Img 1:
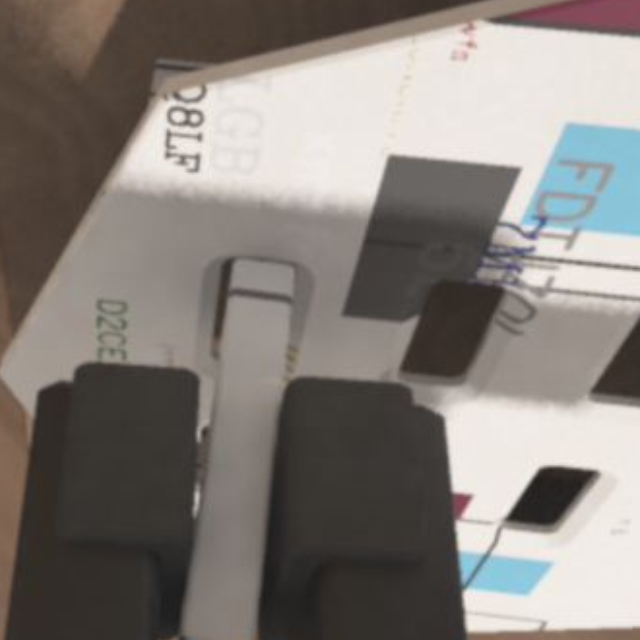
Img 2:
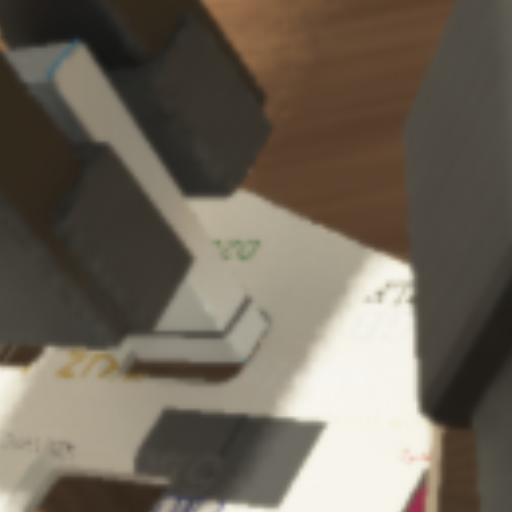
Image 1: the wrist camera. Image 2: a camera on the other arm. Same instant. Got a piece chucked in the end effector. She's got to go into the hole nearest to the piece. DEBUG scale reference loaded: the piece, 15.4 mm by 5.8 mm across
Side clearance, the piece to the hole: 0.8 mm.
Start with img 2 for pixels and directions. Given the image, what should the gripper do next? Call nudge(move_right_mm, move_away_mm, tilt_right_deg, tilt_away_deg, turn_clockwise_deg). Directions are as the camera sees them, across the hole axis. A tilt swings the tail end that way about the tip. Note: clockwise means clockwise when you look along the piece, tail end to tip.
nudge(-1.8, 2.7, 0, -3, 0)
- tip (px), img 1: (255, 308)
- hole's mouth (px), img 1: (250, 325)
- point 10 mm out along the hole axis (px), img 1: (243, 405)
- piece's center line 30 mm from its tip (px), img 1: (220, 585)
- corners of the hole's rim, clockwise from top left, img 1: (221, 265), (299, 273), (276, 377), (208, 369)
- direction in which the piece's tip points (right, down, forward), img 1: [0.16, -0.87, 0.47]
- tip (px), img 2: (203, 343)
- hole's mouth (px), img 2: (183, 344)
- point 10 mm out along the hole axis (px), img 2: (137, 278)
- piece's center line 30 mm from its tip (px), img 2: (56, 127)
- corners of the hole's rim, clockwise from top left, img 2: (141, 317), (260, 321), (228, 374), (108, 367)
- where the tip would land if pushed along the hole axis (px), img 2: (205, 347)
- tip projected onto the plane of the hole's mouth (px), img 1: (256, 304)
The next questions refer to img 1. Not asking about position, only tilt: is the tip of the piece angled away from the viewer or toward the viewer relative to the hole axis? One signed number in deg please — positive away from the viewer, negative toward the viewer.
-2
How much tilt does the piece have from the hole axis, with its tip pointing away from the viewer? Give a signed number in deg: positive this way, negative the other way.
-2
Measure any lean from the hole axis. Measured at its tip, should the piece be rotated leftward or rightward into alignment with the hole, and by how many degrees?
Leftward, 2°
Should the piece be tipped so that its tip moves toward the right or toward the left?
Its tip should move toward the left.
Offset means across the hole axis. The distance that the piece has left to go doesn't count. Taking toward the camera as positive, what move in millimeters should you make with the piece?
-3.3 mm
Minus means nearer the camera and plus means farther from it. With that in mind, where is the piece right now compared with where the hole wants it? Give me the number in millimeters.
-3.3 mm
